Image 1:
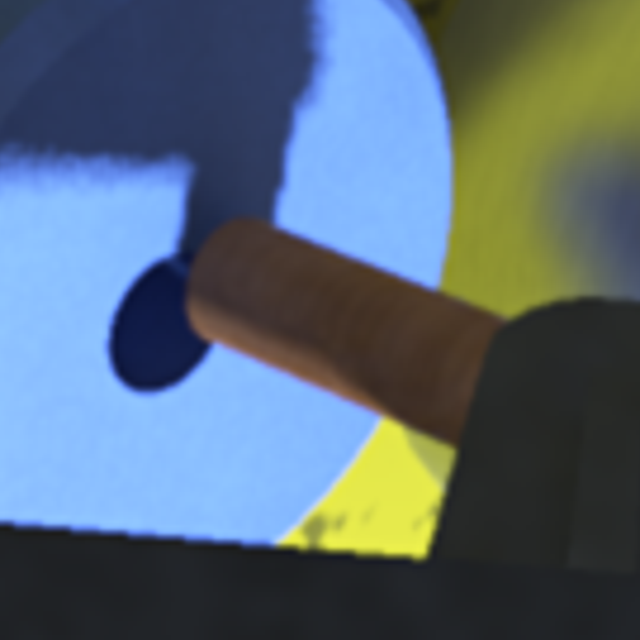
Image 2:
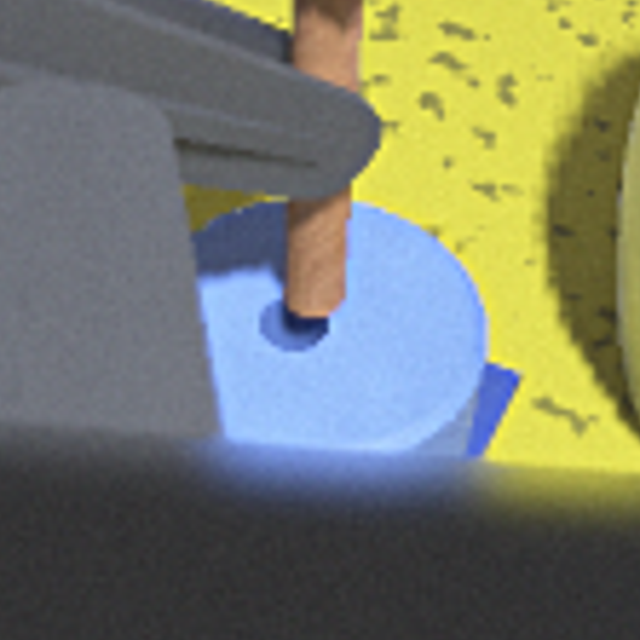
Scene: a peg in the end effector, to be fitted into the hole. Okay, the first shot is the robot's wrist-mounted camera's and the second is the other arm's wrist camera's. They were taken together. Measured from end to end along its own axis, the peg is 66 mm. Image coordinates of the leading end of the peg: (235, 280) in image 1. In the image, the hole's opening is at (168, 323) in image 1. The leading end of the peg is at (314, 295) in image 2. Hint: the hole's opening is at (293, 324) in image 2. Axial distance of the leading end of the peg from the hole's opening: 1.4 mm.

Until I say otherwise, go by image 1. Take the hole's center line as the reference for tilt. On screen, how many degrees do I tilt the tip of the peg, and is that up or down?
4°, up
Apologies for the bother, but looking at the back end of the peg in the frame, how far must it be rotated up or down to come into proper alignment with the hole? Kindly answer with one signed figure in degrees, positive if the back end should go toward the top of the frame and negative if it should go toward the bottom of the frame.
-4°
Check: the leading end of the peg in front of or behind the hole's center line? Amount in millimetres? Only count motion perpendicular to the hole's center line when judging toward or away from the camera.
Behind, 2.0 mm
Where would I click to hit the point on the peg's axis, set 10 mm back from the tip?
(349, 328)
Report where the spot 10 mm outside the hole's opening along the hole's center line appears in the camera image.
(276, 384)
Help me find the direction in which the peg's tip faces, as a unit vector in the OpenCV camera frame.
[-0.81, -0.34, 0.48]
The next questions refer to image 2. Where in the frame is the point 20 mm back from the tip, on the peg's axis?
(319, 187)
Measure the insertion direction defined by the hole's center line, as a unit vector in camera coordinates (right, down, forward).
[0.07, 0.62, 0.78]
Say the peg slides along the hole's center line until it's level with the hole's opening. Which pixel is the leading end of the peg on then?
(313, 302)
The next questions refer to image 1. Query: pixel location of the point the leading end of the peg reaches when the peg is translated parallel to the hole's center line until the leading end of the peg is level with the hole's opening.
(220, 272)
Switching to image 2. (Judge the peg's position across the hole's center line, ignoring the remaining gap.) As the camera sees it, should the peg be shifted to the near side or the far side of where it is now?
the near side
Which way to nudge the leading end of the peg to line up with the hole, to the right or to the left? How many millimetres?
Left, 2.7 mm
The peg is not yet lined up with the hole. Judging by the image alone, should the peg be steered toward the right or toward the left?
Toward the left
